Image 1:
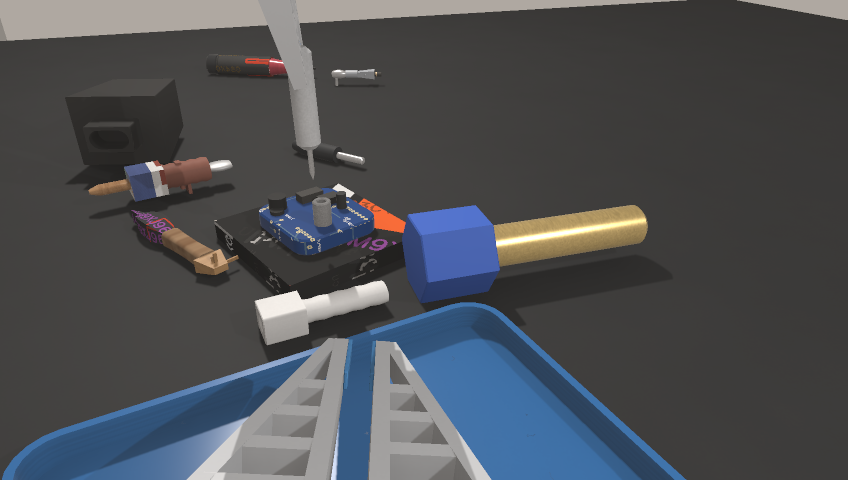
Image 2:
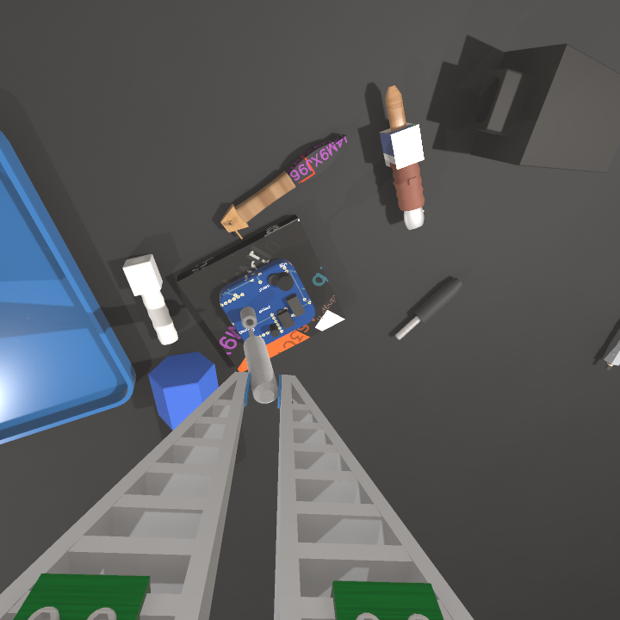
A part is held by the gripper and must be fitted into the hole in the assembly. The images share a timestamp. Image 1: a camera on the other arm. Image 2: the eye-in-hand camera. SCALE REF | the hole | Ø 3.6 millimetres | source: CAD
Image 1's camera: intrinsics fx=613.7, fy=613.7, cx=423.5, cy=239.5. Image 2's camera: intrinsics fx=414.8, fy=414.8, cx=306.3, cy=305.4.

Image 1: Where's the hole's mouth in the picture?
[321, 200]
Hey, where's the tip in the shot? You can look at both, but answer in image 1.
[313, 179]
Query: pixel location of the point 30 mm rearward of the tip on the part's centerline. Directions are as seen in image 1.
[304, 105]
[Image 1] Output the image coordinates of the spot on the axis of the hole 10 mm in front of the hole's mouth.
[319, 178]
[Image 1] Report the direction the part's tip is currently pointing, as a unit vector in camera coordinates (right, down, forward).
[0.02, 0.88, 0.48]
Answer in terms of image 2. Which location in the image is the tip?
[250, 328]
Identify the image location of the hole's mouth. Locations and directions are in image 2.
[249, 322]
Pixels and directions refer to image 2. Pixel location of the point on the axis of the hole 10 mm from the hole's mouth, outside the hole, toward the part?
[251, 333]
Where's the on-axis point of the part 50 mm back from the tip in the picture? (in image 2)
[266, 394]
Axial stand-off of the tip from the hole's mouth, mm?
10 mm
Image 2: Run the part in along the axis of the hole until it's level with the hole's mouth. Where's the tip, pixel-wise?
[248, 318]
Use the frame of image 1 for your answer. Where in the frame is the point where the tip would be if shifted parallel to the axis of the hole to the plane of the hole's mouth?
[315, 202]
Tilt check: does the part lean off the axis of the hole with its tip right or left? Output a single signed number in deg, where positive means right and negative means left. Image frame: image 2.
-0.9
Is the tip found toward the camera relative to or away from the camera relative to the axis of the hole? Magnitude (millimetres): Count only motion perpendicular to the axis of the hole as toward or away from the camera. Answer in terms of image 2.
Toward, 3 mm
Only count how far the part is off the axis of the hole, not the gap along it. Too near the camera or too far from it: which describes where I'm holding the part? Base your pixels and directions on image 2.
Too near the camera.
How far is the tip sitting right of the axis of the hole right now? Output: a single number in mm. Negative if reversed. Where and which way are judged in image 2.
0
